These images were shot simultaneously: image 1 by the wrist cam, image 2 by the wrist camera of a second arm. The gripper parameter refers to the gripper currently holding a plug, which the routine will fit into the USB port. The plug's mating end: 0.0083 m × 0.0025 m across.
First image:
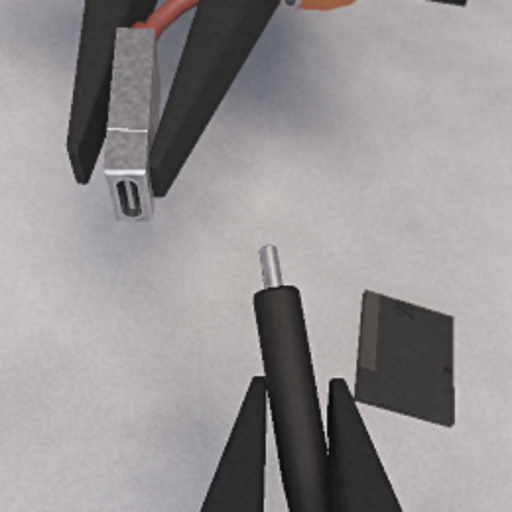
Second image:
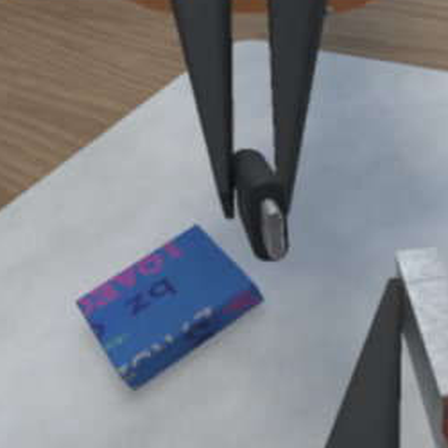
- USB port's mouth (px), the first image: [129, 199]
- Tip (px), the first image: [268, 255]
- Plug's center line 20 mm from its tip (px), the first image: [291, 391]
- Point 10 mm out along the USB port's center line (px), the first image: [125, 253]
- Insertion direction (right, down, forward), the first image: [-0.03, -0.90, 0.43]
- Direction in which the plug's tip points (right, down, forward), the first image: [-0.16, -0.97, 0.20]
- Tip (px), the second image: [275, 235]
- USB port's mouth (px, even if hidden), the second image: [414, 278]
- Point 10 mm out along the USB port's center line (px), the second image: [402, 243]
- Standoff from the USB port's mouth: 12.1 mm
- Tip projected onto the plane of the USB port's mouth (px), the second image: [279, 280]
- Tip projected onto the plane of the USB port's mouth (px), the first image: [266, 188]
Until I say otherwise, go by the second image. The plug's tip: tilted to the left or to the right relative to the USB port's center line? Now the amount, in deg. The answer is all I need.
10° right
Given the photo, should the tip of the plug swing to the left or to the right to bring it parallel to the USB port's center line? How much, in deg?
10° left
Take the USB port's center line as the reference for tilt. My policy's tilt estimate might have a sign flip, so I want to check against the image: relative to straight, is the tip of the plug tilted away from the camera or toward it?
The tip is tilted toward the camera.
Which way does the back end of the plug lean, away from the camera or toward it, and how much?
Away from the camera, 13 degrees.
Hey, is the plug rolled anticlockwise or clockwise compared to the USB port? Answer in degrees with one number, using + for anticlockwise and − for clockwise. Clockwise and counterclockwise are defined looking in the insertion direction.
5
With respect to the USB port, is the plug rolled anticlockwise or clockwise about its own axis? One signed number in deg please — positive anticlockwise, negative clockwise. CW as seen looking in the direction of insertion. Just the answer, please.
5
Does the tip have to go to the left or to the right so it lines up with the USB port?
Right
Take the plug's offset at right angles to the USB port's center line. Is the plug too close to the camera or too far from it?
Too close
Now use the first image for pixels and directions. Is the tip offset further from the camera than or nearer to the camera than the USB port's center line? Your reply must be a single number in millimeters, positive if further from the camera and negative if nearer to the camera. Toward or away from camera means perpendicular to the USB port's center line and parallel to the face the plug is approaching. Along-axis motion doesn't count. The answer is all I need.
-4.2
